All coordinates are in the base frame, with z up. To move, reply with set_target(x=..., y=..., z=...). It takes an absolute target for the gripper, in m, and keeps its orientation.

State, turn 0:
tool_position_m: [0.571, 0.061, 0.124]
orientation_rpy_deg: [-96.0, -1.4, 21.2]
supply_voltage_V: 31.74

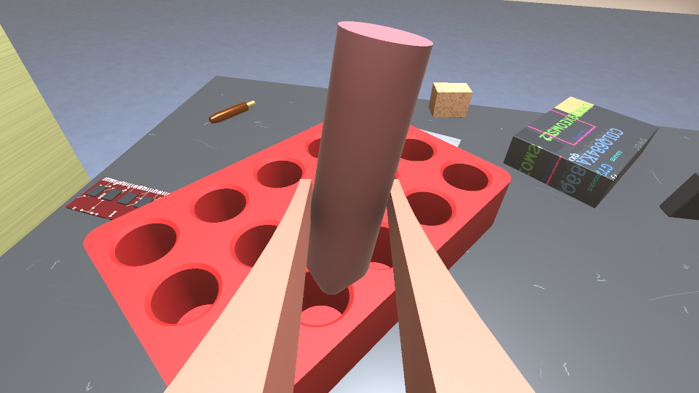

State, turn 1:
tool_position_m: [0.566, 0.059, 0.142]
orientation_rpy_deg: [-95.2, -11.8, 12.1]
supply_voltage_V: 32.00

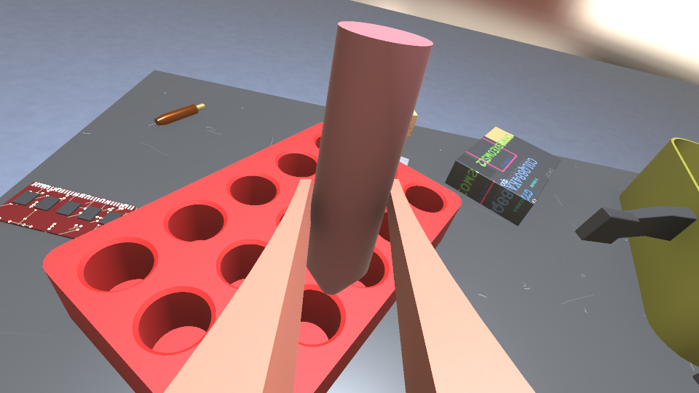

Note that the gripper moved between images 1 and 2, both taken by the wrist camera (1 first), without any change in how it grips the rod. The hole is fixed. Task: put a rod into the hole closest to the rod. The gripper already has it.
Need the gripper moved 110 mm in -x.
set_target(x=0.456, y=0.059, z=0.142)

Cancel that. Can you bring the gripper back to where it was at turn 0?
set_target(x=0.571, y=0.061, z=0.124)
